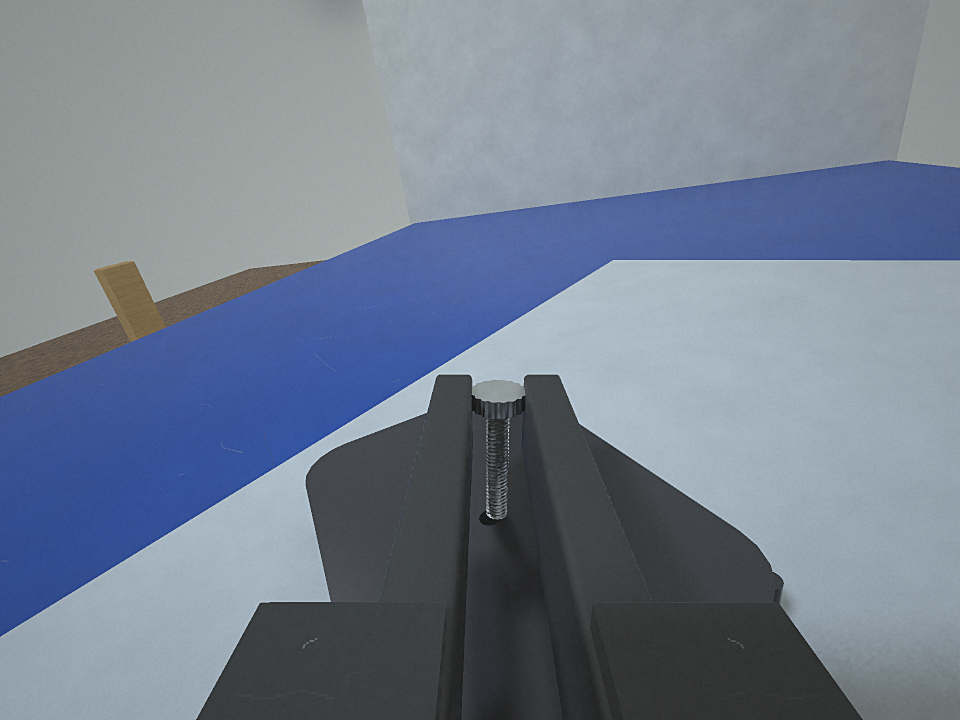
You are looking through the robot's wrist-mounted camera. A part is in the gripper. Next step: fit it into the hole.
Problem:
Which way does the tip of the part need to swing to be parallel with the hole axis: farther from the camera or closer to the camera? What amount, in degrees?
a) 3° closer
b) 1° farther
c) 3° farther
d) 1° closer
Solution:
c
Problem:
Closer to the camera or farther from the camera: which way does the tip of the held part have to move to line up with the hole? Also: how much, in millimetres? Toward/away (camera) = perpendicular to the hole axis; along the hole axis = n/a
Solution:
0 mm
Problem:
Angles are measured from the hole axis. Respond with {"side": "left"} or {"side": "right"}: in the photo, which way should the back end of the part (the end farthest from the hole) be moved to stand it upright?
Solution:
{"side": "left"}
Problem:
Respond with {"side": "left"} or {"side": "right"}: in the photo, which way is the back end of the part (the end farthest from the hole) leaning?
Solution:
{"side": "right"}
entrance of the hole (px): (490, 517)
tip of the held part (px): (496, 513)
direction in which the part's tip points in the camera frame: [0.00, 0.93, 0.36]
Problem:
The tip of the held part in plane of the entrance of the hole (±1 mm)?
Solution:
yes
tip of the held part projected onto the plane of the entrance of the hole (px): (497, 515)
